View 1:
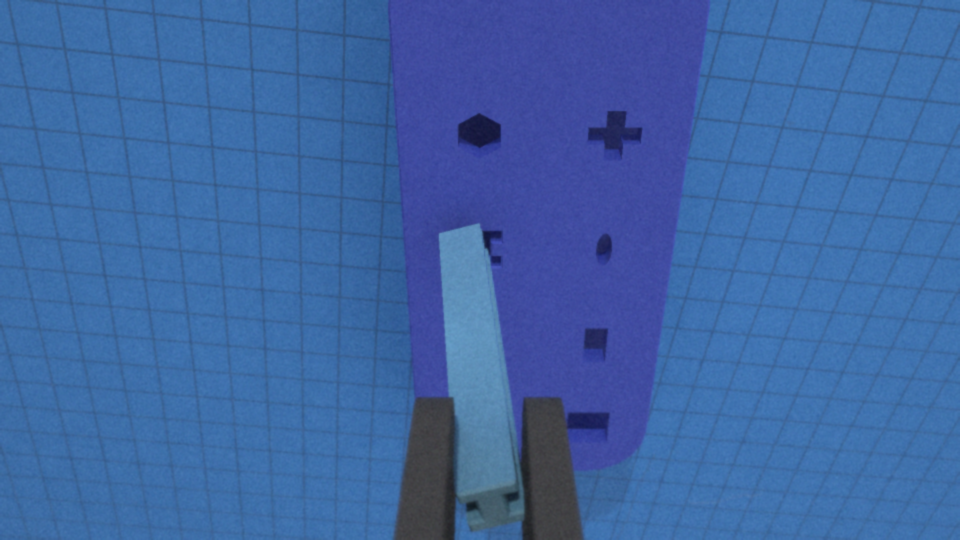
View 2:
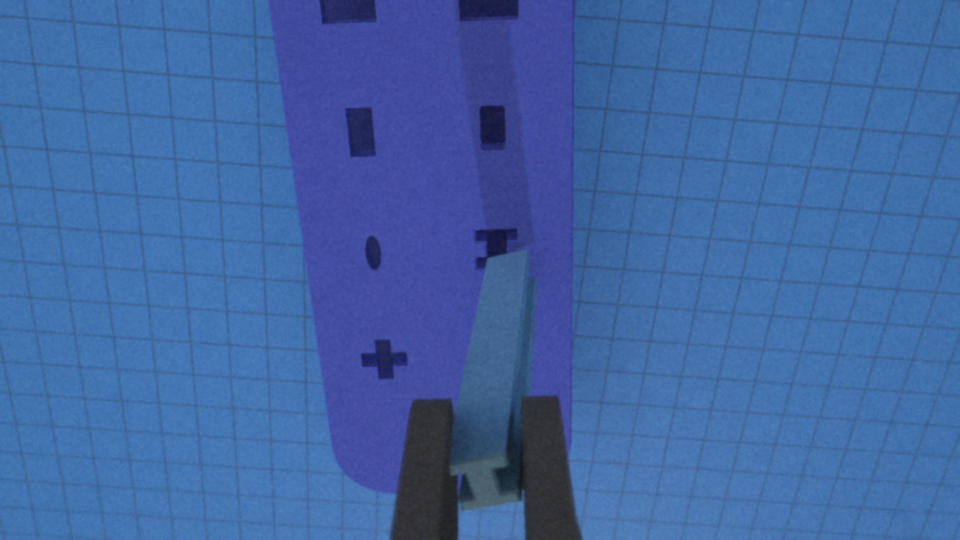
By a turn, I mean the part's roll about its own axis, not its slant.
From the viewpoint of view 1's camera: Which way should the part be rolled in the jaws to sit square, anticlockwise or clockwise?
clockwise

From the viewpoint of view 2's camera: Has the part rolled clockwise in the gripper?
no

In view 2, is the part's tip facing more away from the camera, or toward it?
away

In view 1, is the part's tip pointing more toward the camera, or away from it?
away
